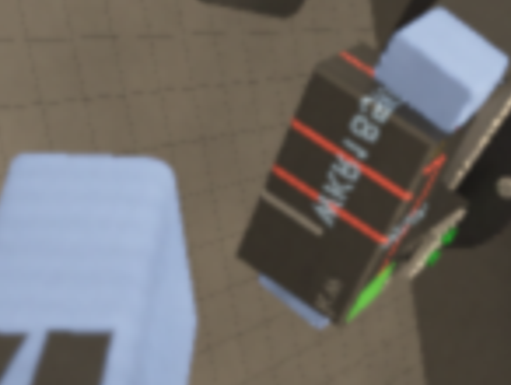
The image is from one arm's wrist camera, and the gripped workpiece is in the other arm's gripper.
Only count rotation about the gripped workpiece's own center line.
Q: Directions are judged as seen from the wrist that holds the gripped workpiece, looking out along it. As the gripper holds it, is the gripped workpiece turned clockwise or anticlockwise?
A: Clockwise
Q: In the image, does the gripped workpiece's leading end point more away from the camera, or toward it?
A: Toward
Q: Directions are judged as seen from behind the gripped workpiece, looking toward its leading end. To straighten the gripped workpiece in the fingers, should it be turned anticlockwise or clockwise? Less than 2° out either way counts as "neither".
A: Anticlockwise
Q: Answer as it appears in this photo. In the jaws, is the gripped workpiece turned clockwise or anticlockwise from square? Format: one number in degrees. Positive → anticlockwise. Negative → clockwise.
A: 5.8
